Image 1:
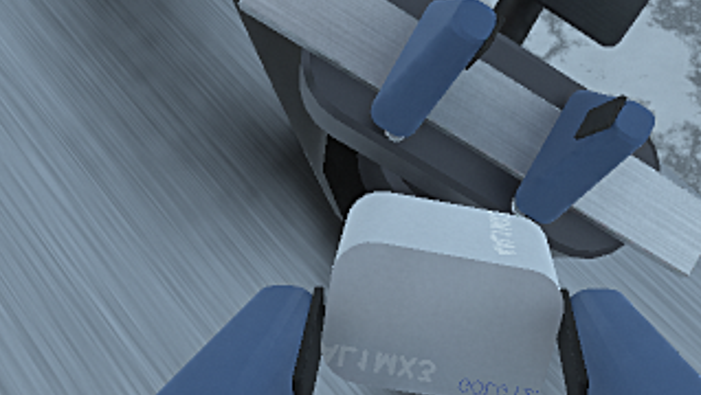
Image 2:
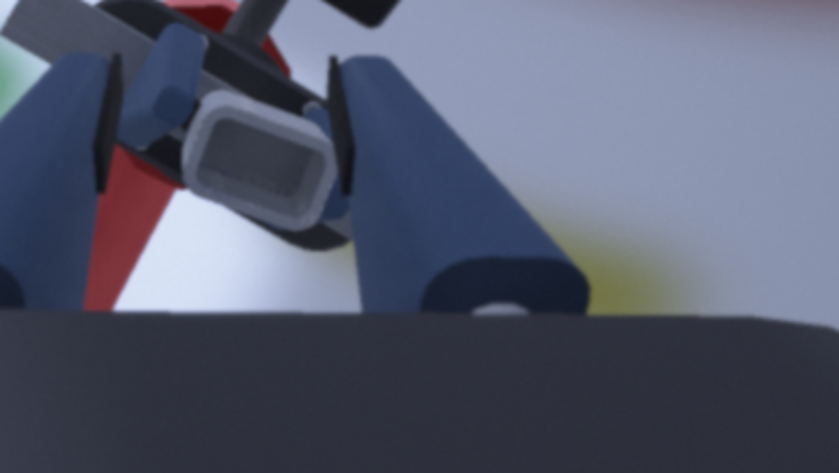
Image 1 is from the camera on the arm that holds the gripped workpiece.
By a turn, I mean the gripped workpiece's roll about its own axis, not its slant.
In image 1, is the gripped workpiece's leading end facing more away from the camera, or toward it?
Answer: away
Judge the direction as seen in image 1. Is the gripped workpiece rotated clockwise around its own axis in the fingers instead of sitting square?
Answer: yes
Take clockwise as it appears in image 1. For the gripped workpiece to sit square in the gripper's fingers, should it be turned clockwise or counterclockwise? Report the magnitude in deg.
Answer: counterclockwise, 10°
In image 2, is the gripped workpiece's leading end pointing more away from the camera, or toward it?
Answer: toward
